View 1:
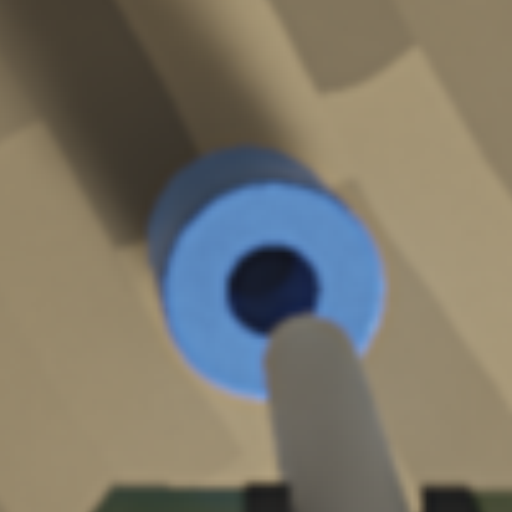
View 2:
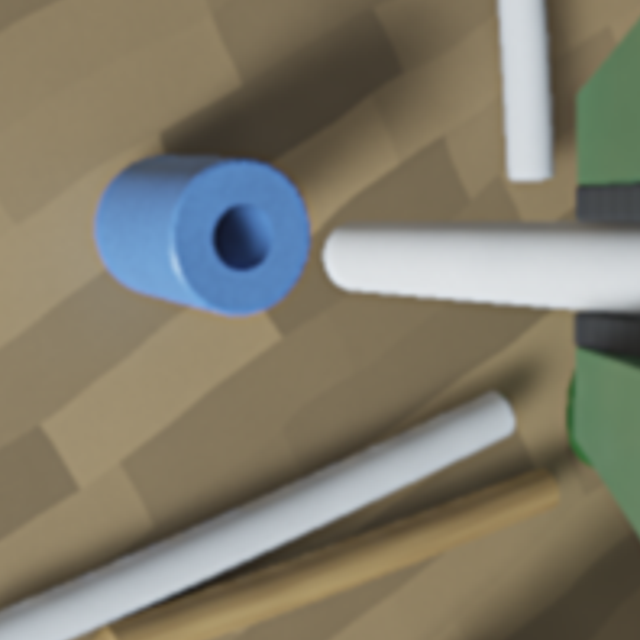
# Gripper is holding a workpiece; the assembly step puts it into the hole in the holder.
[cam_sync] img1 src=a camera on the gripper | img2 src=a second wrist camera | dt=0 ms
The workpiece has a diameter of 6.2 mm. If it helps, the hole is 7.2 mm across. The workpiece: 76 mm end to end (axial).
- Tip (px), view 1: x=310, y=362

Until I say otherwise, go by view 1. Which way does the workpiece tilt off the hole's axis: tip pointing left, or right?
Right

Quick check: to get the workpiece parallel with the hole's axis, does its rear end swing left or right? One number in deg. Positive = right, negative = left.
3
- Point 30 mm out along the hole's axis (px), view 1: x=321, y=375
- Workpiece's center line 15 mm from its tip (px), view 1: x=325, y=424
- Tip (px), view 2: x=355, y=255
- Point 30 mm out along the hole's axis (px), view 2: x=395, y=260
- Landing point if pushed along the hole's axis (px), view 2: x=239, y=237
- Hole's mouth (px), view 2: x=243, y=237
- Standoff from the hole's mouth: 23.9 mm
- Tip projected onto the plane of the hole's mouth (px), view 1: x=273, y=296
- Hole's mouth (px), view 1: x=273, y=290

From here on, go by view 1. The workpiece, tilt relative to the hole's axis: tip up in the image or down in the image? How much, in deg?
2° up
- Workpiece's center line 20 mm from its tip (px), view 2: x=478, y=260

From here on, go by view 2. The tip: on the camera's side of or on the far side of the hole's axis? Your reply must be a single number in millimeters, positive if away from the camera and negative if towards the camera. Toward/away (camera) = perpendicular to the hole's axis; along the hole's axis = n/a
-0.4
